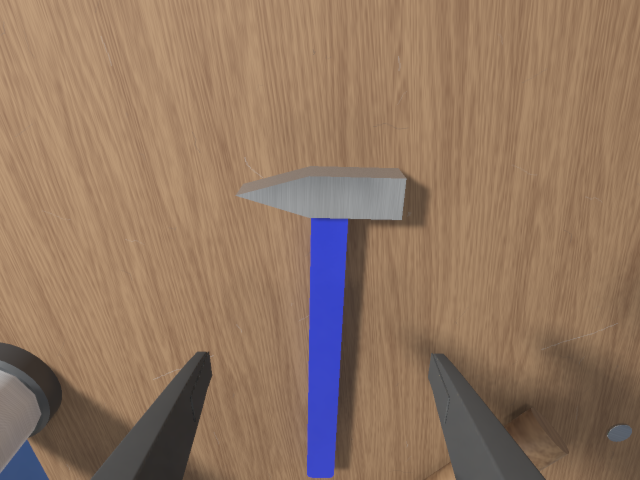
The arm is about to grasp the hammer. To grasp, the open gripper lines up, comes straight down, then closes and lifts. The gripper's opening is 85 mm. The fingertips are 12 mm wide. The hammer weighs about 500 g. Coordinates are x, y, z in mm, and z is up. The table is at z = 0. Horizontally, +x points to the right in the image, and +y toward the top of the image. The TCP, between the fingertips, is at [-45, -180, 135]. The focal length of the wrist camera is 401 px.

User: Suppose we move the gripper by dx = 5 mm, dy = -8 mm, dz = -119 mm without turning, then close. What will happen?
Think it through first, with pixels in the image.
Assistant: Open fingertips: [265, 252] and [392, 253]
Their height above the table: 17 mm
Way in: clear.
The fingers overlap it by 3 mm from their tips.
Width at the pads: 23 mm
Once gripped, the pads press on it head-on.
Weight: about 500 g
Center of mass: [333, 219], 23 mm horizontally from the middle of where it's gripped
The pads can hold that.
Answer: It's held firmly, and lifts cleanly.

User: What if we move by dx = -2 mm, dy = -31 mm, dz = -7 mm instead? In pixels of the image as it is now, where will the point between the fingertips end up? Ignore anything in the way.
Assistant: [314, 409]

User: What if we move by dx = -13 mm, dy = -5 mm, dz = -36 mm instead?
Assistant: [292, 321]

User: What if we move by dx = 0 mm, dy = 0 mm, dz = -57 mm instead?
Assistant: [320, 289]
